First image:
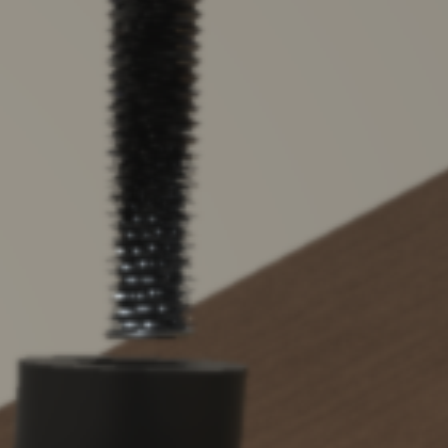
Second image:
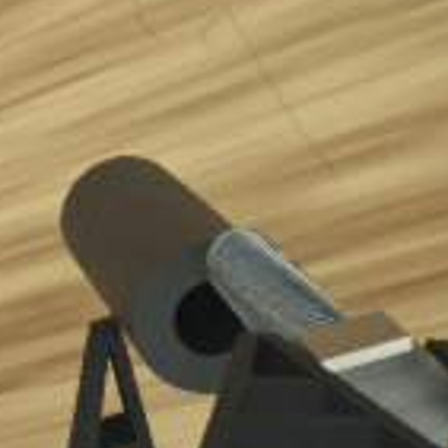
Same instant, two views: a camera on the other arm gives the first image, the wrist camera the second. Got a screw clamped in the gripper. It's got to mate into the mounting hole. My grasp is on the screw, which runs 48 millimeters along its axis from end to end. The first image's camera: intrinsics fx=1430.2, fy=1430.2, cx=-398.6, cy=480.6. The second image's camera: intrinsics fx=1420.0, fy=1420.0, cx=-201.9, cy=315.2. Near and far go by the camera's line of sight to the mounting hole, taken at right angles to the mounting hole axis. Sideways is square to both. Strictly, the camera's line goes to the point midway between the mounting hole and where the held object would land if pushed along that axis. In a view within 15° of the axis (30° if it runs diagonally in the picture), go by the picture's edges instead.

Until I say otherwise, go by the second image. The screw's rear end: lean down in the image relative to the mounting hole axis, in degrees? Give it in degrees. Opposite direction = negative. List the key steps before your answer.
Tip at [241, 260]
30 mm back along its center line: [320, 349]
If it were straight, that would be at [337, 347]
The difference has a component of 2.0 px down in the image
At about 10.39 px/mm, that's 2.0 / 10.39 = 0.2 mm
Its rear end leans asin(0.2 / 30) = 0° that way
Final answer: 0
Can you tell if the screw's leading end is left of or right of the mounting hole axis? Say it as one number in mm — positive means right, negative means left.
1.9
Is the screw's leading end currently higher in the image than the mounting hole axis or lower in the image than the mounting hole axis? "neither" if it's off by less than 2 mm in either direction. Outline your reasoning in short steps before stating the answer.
Tip at [241, 260], mounting hole at [213, 318]
Gap along the axis ≈ 1.9 mm
Pushed straight in, it lands at [236, 255]
Its miss has a component of 62.8 px up in the image
Scale that way ≈ 8.46 px/mm
Offset = 62.8 / 8.46 = 7.4 mm
Final answer: Higher
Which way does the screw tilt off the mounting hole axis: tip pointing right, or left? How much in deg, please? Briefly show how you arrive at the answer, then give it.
Tip at [241, 260]
30 mm back along its center line: [320, 349]
If it were straight, that would be at [337, 347]
The difference has a component of 16.7 px left
At about 10.92 px/mm, that's 16.7 / 10.92 = 1.5 mm
Its rear end leans asin(1.5 / 30) = 3° that way, so its tip points right
Final answer: Right, 3 degrees
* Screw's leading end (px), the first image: [149, 337]
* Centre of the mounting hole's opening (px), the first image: [130, 362]
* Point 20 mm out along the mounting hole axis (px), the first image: [146, 124]
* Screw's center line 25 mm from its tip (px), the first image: [153, 52]
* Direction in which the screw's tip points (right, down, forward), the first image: [0.04, 0.99, 0.14]
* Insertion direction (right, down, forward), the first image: [-0.01, 0.99, 0.15]
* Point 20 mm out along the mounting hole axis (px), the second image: [268, 378]
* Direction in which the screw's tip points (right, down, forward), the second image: [0.05, -0.31, 0.95]
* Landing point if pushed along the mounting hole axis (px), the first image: [148, 358]
